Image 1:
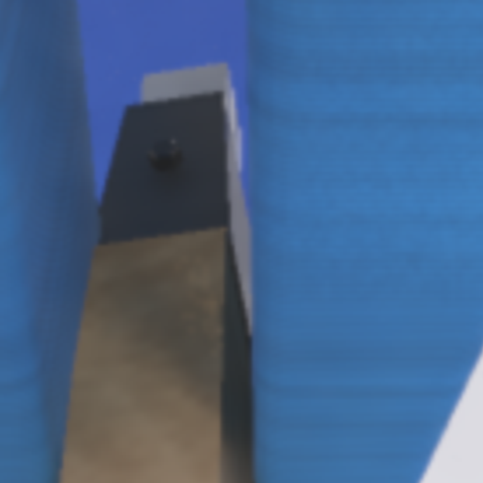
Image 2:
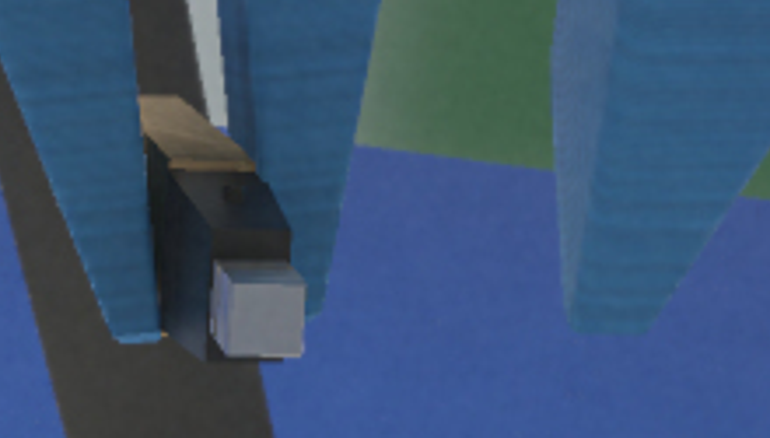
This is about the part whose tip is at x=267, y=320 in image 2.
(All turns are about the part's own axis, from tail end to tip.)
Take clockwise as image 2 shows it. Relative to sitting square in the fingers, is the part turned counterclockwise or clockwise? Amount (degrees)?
8° clockwise

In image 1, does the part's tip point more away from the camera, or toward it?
Away
